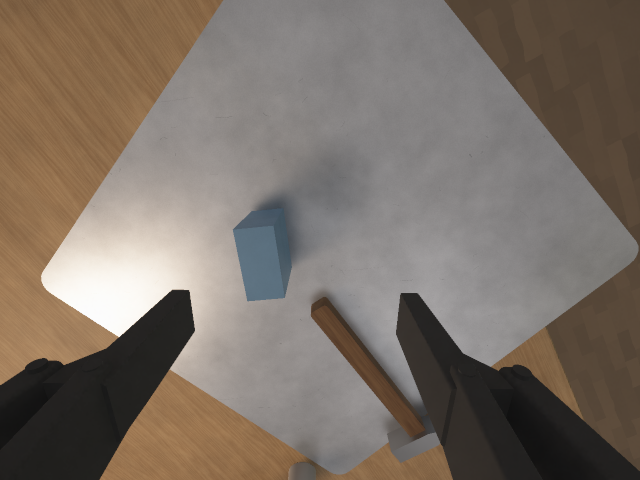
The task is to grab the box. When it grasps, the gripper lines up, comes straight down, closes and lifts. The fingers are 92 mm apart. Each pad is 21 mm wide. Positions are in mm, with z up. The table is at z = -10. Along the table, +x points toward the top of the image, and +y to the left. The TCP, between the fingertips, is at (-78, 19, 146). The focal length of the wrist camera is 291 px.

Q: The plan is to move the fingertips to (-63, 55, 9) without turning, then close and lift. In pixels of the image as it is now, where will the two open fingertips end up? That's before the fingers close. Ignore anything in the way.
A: (213, 210) and (318, 212)

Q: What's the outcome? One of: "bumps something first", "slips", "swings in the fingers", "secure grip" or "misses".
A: secure grip

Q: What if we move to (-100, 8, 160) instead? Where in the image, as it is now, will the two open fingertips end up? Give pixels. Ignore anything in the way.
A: (212, 373) and (428, 376)

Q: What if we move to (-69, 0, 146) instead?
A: (233, 294) and (443, 297)

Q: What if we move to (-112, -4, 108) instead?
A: (264, 325) and (415, 328)

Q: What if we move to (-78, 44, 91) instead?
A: (189, 262) and (336, 264)

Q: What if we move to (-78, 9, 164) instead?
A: (197, 336) and (433, 339)

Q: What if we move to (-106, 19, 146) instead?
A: (200, 361) and (393, 364)

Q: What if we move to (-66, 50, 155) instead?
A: (103, 298) and (330, 301)
